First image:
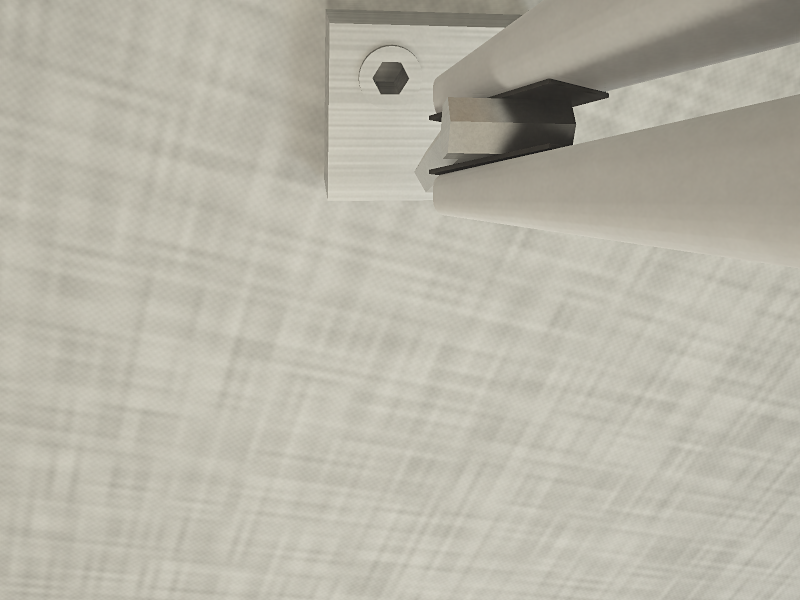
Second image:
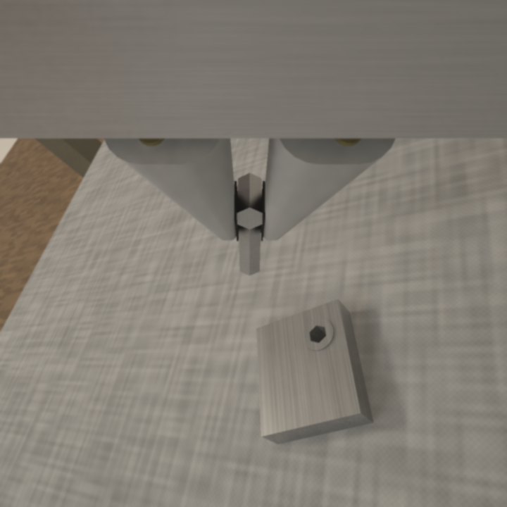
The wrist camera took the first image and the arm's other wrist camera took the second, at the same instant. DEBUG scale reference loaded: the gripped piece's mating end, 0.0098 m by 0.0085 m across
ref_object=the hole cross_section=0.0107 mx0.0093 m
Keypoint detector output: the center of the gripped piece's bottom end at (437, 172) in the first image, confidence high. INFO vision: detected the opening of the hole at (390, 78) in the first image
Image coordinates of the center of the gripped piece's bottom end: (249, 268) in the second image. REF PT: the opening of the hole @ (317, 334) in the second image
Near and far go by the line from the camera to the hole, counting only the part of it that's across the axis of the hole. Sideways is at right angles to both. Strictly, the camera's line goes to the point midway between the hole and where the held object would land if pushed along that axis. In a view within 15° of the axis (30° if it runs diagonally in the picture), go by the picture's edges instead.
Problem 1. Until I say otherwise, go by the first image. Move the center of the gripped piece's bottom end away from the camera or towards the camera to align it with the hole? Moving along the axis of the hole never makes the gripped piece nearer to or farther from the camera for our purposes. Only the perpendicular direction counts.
away

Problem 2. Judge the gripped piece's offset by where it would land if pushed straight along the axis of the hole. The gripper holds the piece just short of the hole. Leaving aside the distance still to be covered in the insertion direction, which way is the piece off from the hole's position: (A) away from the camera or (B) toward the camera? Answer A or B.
B

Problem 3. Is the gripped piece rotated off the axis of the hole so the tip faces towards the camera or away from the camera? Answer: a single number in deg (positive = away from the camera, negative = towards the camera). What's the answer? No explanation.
31

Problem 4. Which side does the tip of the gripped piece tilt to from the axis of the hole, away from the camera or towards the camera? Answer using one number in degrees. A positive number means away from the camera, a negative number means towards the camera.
31

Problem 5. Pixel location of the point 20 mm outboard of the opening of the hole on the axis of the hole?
(401, 101)

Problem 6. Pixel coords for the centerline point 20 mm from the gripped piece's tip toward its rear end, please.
(453, 154)

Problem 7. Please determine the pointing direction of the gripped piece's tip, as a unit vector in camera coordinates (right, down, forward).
[-0.10, 0.00, 0.99]

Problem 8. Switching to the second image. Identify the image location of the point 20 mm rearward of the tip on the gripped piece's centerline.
(249, 234)

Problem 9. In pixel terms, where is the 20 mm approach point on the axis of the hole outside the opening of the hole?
(300, 318)

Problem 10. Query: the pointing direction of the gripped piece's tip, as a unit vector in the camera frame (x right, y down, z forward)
[0.00, 0.69, 0.72]

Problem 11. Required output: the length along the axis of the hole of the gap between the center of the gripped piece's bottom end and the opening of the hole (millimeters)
69

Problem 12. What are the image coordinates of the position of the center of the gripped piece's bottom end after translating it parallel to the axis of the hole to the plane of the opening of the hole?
(320, 333)

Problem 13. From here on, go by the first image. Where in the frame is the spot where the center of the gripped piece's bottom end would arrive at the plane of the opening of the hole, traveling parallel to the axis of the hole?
(391, 73)
